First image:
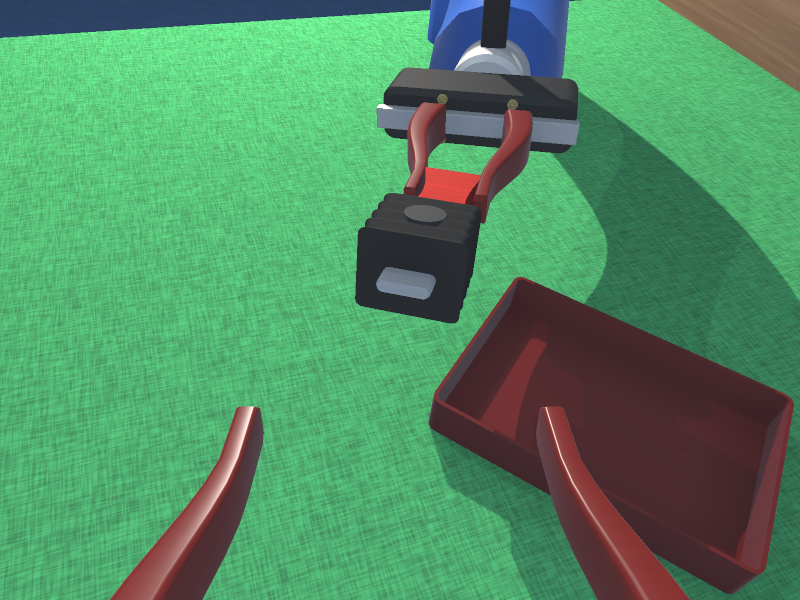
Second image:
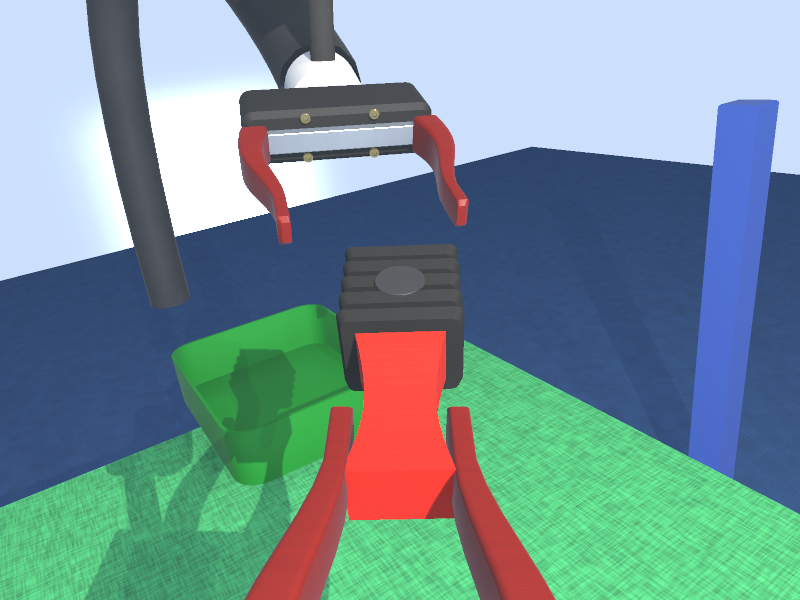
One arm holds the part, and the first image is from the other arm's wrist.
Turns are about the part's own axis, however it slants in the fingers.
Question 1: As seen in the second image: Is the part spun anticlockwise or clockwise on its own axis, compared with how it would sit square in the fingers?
Anticlockwise
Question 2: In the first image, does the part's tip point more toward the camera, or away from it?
Toward
